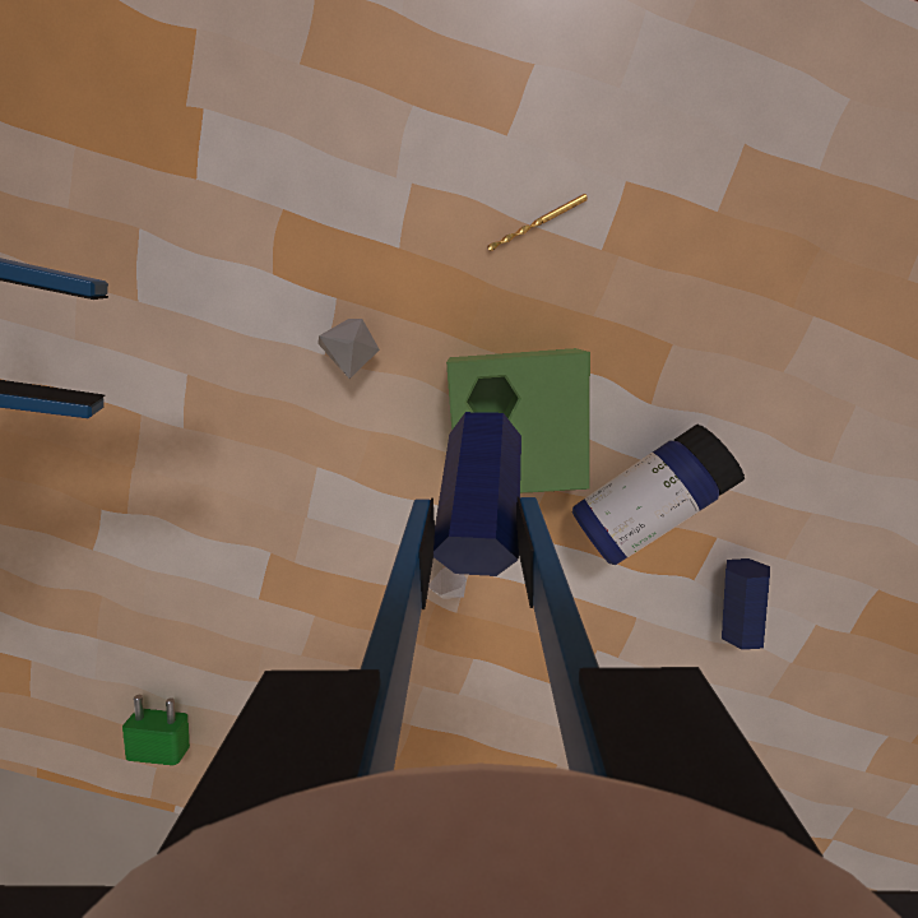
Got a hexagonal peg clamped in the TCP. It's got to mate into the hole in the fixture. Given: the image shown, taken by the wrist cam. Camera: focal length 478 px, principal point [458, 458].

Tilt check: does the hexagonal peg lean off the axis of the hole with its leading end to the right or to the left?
right
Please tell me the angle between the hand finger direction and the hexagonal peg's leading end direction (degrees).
35
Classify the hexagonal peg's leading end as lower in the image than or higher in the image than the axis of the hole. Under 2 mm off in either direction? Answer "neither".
neither
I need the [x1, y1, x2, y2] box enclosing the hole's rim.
[468, 377, 517, 423]
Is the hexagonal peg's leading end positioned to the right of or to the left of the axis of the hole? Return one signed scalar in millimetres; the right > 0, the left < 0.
-5.1
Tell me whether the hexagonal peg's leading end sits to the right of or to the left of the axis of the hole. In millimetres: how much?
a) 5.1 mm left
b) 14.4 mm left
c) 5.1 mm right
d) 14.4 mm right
a
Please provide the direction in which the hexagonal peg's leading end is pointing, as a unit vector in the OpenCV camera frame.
[0.10, -0.76, 0.64]
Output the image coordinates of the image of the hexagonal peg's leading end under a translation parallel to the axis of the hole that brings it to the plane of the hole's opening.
[481, 402]
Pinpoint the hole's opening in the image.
[492, 400]
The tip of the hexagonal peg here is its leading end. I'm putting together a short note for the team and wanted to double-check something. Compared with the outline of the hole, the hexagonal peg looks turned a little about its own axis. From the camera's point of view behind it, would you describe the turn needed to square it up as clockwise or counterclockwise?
Counterclockwise
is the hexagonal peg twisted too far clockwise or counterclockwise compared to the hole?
clockwise
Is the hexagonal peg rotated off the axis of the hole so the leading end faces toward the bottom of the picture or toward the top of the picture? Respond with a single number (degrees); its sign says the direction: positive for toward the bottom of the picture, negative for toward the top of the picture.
-34
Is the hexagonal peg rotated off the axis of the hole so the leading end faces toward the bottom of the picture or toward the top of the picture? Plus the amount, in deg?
34° up
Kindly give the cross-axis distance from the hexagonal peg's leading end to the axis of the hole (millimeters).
5.1
